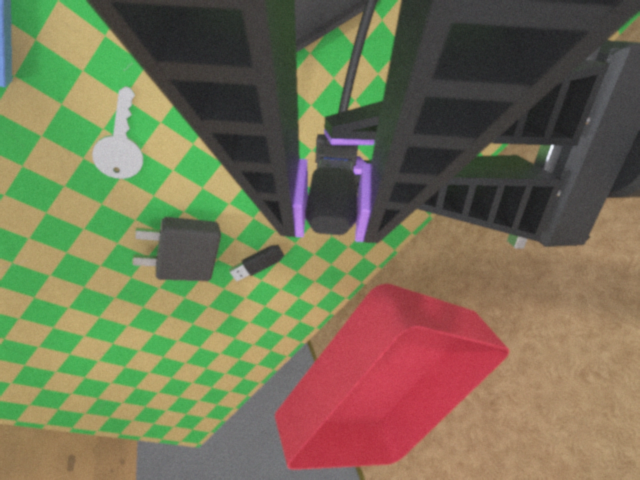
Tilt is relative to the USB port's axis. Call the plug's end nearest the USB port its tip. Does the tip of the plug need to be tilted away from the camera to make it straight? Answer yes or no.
yes
